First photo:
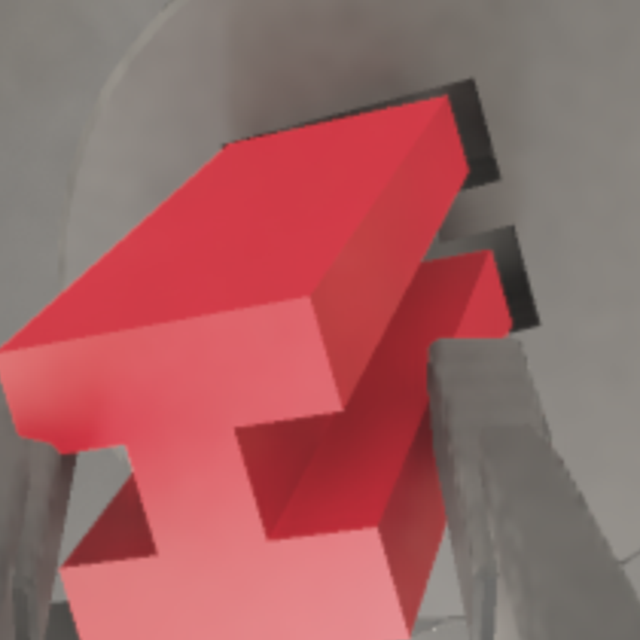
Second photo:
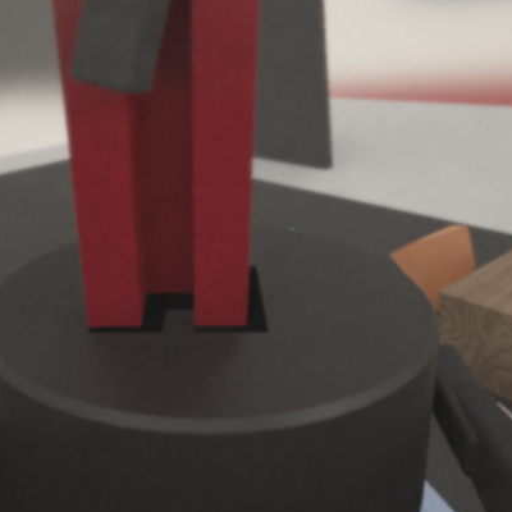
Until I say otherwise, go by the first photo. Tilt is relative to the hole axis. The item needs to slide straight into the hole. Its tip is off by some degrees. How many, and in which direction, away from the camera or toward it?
3 degrees, toward the camera.

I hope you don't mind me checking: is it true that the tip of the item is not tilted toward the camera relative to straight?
No

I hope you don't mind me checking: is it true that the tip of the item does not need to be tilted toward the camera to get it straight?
Yes

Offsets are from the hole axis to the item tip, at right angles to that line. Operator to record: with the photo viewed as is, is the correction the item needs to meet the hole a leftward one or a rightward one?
Rightward

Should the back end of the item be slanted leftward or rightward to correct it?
It should be slanted rightward.

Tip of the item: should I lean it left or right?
Left.

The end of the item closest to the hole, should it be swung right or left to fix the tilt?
It should be swung left.

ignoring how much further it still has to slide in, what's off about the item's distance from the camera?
it's too close

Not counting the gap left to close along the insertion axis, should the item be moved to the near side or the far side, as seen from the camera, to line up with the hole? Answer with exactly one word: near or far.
far

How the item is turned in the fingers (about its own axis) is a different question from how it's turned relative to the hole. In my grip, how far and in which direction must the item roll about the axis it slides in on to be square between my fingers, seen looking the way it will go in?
17° clockwise

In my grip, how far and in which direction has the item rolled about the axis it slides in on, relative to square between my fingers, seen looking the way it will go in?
17° counterclockwise
